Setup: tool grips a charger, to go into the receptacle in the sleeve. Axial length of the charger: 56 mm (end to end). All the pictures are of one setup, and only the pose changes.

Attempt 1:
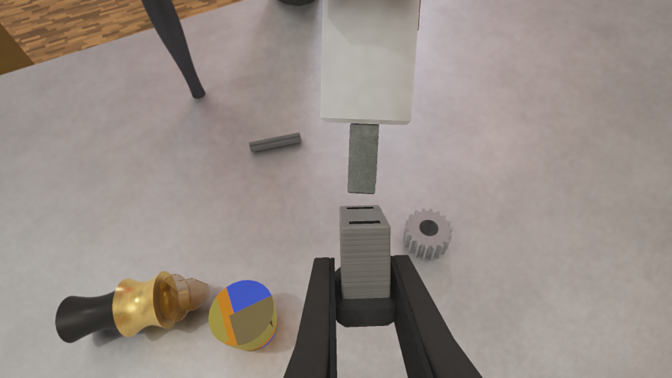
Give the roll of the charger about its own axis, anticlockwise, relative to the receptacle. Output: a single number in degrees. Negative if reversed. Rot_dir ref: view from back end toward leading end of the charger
-8
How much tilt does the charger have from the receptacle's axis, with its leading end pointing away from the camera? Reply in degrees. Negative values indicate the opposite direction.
0
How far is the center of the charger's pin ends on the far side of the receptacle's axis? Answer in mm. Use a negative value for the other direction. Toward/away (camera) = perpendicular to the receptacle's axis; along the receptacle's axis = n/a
+3.1
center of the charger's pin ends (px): (362, 188)
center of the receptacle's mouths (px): (362, 214)
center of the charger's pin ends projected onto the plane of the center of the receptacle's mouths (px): (363, 211)
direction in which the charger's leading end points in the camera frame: [-0.03, 0.98, 0.19]

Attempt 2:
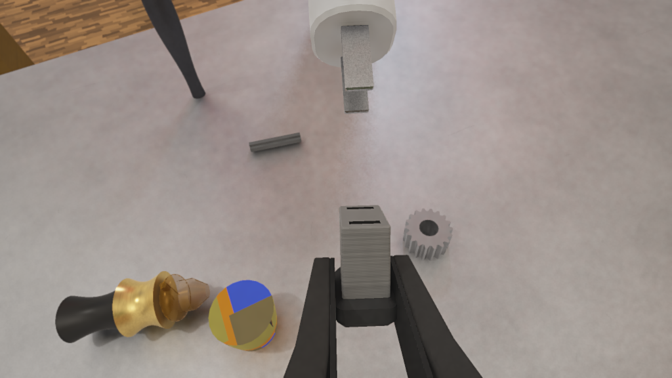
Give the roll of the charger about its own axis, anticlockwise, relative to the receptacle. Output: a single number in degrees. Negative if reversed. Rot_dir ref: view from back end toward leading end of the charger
0
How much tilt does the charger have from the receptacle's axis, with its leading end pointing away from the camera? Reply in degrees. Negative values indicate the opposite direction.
-22
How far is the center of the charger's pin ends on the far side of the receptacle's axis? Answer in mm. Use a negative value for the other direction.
+4.4
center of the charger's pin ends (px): (358, 102)
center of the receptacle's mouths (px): (362, 214)
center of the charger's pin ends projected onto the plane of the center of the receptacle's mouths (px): (359, 209)
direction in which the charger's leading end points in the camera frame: [0.07, 0.98, -0.19]

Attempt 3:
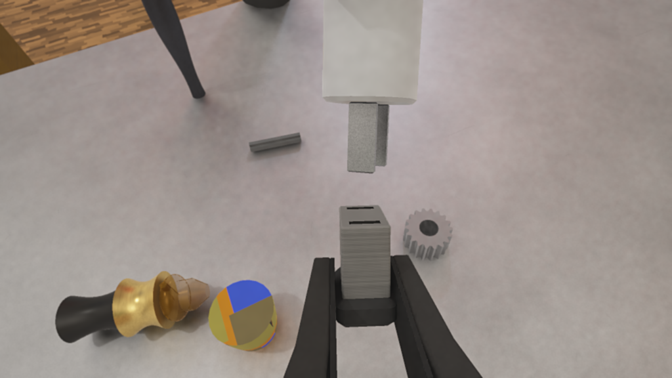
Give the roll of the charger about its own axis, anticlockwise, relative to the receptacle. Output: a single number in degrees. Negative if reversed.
-21
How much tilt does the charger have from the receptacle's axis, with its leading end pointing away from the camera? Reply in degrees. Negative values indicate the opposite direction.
0
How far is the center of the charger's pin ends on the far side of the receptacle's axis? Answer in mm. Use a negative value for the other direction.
+4.0
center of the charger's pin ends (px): (368, 168)
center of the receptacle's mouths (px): (362, 214)
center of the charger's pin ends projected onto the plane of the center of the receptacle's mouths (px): (368, 210)
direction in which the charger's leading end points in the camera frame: [-0.03, 0.98, 0.20]

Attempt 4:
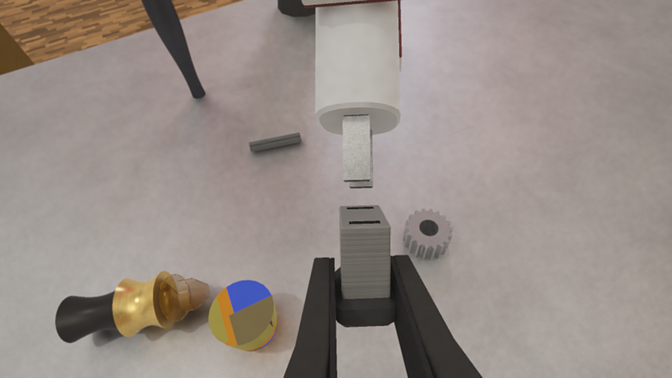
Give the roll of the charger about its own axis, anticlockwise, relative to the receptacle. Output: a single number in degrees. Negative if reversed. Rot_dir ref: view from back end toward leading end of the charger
-9
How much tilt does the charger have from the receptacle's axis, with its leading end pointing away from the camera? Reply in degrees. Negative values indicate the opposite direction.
-18
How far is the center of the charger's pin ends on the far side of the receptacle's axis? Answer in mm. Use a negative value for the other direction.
+3.4
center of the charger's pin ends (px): (359, 185)
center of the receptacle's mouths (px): (362, 214)
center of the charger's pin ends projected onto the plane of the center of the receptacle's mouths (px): (359, 211)
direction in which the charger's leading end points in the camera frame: [0.00, 0.99, -0.12]

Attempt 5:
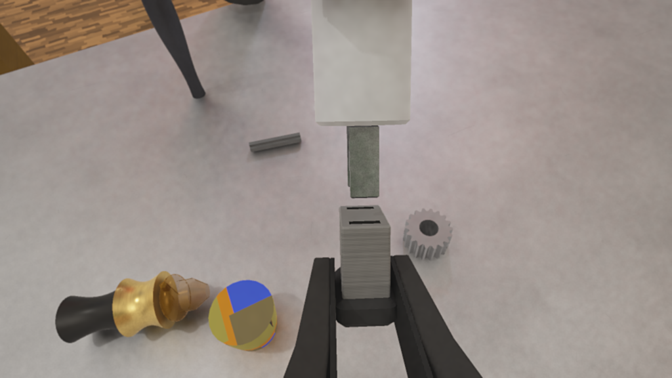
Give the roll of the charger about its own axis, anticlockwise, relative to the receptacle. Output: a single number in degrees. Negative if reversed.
0
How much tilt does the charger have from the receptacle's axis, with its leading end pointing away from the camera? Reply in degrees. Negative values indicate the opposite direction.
0
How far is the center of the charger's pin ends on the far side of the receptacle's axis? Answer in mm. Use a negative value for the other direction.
0.0
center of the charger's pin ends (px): (362, 191)
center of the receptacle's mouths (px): (362, 214)
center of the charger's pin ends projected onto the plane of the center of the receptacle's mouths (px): (362, 214)
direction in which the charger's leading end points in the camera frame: [0.02, 0.98, 0.19]

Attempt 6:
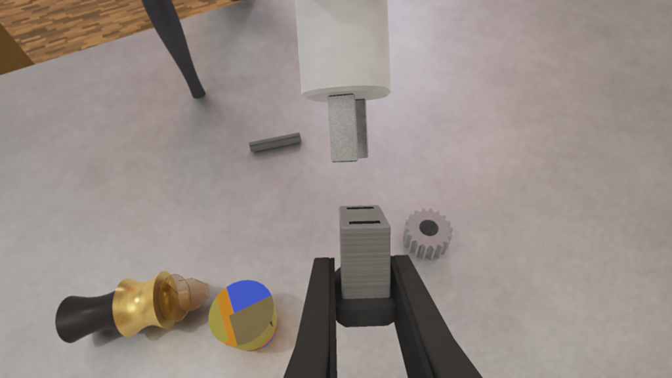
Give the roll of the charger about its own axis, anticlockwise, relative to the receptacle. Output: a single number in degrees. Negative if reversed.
-17
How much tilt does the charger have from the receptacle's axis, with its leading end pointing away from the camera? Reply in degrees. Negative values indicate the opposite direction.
-3
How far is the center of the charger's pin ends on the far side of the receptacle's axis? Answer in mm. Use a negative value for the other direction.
+7.7
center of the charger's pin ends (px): (351, 160)
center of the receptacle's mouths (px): (362, 214)
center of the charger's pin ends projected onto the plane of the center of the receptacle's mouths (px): (352, 206)
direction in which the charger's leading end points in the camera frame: [0.06, 0.99, 0.13]

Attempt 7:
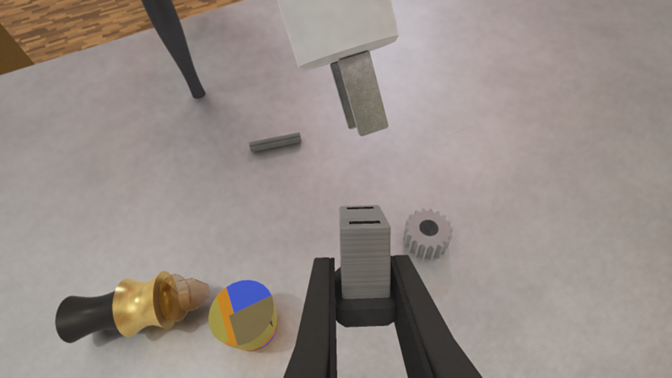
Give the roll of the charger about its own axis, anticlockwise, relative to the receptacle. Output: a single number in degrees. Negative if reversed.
+7
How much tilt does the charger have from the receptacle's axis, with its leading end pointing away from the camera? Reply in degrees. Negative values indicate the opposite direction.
+8
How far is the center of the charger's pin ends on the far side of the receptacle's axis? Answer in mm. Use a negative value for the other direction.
-1.7
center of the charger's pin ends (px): (367, 128)
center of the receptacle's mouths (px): (362, 214)
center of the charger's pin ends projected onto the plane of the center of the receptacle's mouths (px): (367, 216)
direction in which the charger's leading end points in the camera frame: [0.28, 0.91, 0.30]

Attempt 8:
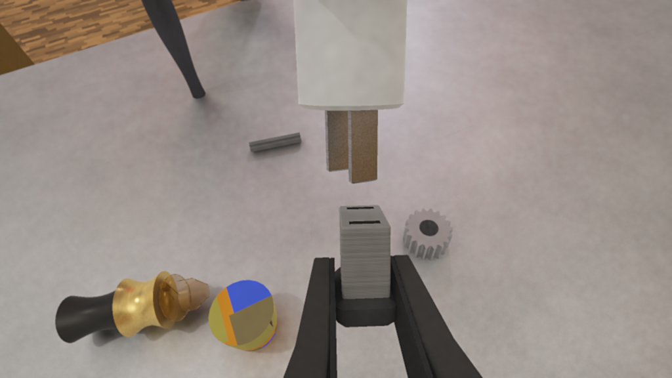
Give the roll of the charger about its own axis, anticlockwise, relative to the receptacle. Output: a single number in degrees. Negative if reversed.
+23
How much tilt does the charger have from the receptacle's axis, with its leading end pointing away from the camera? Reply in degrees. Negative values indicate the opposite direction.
+5
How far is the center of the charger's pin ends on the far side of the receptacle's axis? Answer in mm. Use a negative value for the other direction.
-0.2
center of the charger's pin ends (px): (350, 175)
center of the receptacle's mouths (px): (362, 214)
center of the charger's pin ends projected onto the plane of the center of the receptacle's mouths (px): (351, 214)
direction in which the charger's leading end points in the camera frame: [0.01, 0.96, 0.27]
